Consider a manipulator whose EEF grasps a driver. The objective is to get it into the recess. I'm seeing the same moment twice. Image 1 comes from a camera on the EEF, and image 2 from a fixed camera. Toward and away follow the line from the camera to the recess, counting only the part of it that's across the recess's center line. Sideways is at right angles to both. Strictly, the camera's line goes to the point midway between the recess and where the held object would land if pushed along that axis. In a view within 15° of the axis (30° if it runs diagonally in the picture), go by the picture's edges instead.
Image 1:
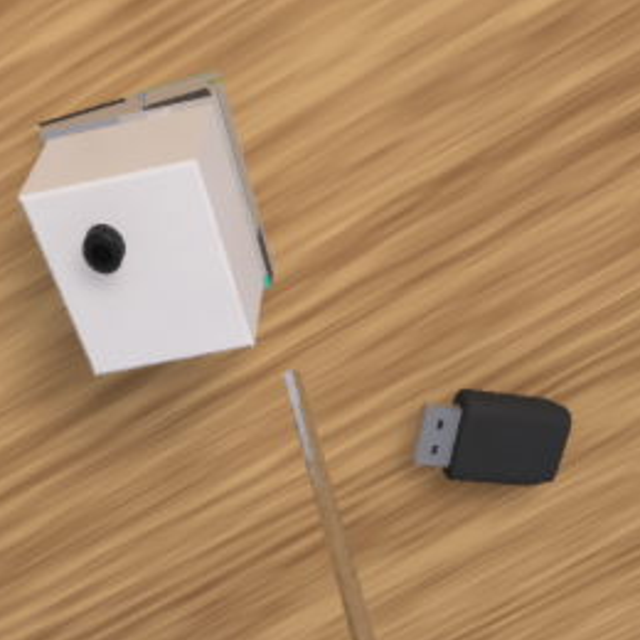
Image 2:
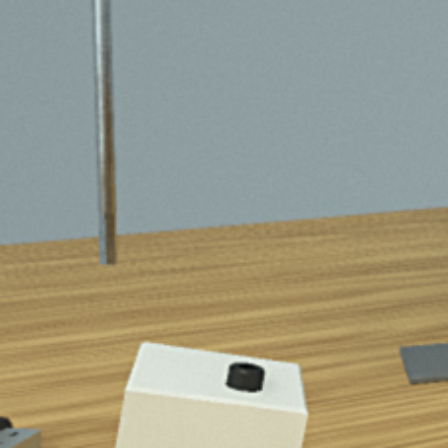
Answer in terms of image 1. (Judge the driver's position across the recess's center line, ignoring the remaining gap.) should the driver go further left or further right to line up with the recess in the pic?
further left
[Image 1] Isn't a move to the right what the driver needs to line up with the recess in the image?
No
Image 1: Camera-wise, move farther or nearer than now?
Nearer
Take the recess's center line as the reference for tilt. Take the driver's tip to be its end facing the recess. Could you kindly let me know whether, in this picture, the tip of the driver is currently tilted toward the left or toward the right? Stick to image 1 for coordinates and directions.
The tip is tilted toward the left.
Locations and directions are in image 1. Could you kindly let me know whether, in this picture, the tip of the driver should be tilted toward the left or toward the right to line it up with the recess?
The tip should be tilted toward the right.
